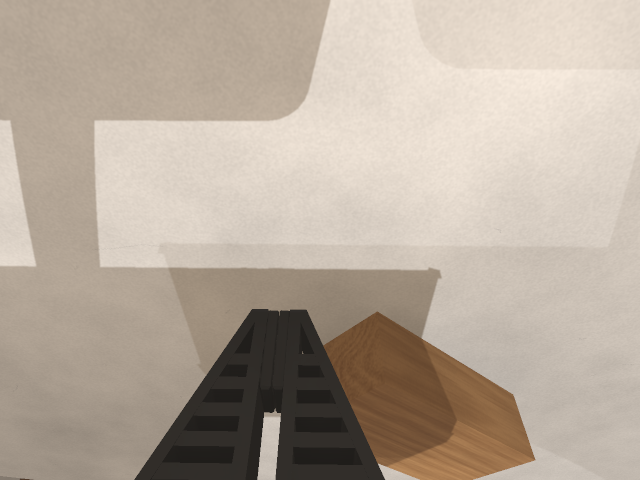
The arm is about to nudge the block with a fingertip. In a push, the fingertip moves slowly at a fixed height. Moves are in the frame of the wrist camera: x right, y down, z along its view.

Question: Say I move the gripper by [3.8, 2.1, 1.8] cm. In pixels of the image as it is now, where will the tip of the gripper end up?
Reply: [421, 384]

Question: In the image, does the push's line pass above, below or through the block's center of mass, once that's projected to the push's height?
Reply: Above it

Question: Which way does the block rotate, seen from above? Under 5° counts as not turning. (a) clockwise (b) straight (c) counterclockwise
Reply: a
